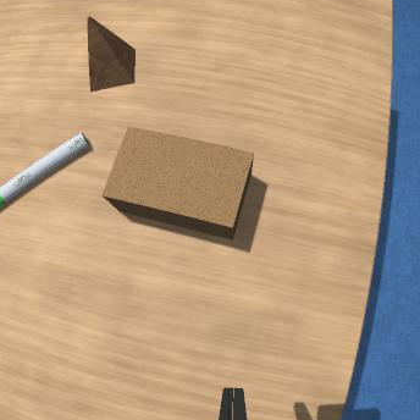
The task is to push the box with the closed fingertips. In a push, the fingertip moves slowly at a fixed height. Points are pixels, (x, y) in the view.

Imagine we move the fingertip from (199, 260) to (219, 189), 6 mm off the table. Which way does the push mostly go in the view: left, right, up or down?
up

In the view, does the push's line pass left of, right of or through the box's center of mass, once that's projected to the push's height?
Right of it

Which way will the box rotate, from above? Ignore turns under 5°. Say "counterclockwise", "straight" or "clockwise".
counterclockwise
